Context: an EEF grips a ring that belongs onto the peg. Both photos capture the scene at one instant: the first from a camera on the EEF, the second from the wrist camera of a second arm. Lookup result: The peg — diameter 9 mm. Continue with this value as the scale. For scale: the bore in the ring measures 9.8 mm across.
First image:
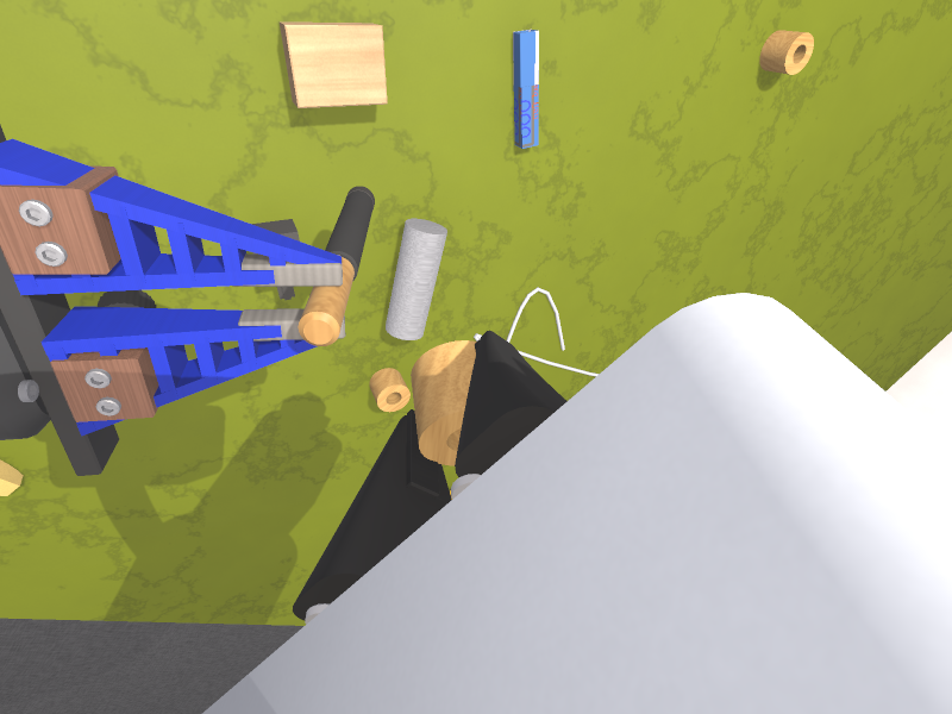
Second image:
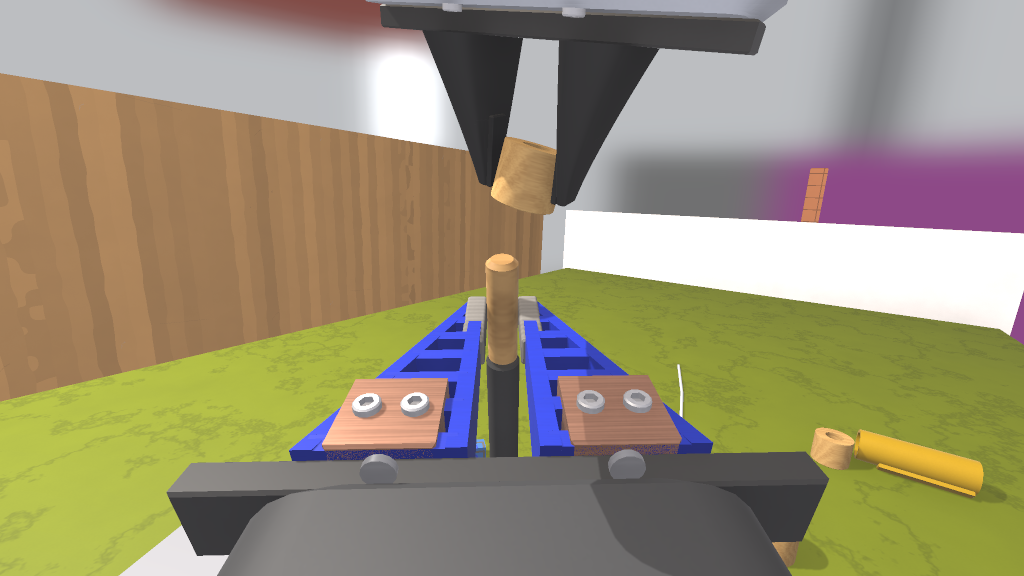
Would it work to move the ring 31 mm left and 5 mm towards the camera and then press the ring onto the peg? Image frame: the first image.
Not yet. Swing the ring's back end 7° left and 15° towards the camera, pivoting on its leading end. Then make that move, and push it straight on.

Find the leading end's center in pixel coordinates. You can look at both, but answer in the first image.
x=457, y=371

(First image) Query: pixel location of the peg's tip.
x=318, y=332

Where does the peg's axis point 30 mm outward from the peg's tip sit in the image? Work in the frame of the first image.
x=289, y=420

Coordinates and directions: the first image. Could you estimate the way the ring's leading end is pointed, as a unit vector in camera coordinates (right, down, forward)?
[-0.17, -0.74, 0.65]

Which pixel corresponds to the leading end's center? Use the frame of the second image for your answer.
x=522, y=203

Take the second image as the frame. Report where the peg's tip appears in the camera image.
x=502, y=258

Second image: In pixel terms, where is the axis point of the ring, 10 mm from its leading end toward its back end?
x=530, y=172

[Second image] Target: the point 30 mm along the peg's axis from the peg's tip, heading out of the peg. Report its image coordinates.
x=501, y=142

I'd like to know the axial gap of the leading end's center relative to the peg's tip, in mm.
4

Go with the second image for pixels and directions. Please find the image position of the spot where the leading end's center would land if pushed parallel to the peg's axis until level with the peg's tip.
x=521, y=215

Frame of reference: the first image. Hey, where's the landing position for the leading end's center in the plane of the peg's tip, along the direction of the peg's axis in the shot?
x=455, y=361
